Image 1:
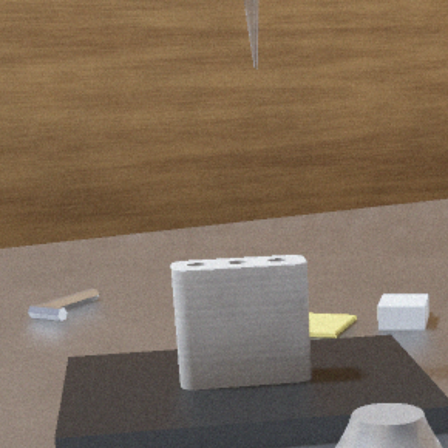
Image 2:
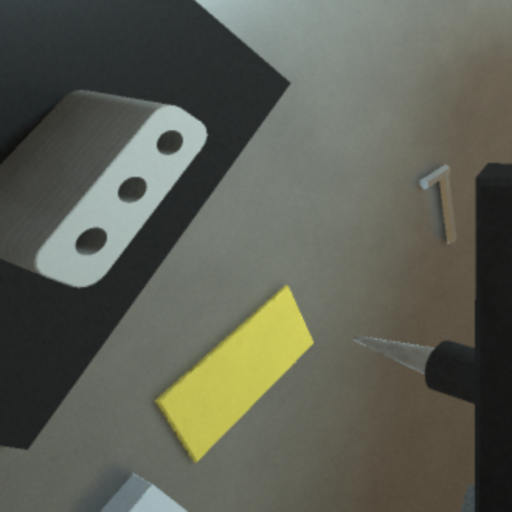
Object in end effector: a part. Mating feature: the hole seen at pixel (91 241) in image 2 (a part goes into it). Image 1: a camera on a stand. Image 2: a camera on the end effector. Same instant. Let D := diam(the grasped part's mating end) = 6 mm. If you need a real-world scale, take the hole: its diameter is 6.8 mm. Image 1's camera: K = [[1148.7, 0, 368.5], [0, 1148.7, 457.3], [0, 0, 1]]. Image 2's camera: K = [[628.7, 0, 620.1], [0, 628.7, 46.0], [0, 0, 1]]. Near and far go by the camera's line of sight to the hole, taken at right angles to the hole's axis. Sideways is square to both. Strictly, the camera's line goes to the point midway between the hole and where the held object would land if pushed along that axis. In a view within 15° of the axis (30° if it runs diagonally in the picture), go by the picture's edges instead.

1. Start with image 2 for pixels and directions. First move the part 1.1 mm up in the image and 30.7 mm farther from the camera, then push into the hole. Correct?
No. That move goes the wrong way. Swing the part's tail end 2 degrees farther from the camera, pivoting on its tip. Shift the part 1.1 mm up in the image and 30.7 mm closer to the camera. Then slide it straight in.
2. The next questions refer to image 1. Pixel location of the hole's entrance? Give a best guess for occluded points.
[277, 260]
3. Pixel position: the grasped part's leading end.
[255, 68]
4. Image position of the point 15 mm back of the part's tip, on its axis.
[252, 24]
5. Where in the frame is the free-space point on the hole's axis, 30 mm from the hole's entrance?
[272, 173]
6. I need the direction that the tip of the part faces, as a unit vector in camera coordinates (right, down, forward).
[0.03, 0.92, 0.39]
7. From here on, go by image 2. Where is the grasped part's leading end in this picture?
[355, 337]
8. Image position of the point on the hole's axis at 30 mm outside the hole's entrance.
[166, 267]
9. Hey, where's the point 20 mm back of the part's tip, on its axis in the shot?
[418, 357]
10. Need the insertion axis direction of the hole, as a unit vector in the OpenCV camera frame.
[-0.91, -0.07, 0.41]
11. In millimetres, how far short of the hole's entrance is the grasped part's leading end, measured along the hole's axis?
63.4 mm
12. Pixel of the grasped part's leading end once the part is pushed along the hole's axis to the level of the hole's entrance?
[190, 280]
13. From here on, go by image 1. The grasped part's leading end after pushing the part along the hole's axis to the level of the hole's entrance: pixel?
[264, 245]
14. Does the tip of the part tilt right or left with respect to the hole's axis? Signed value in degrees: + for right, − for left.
1
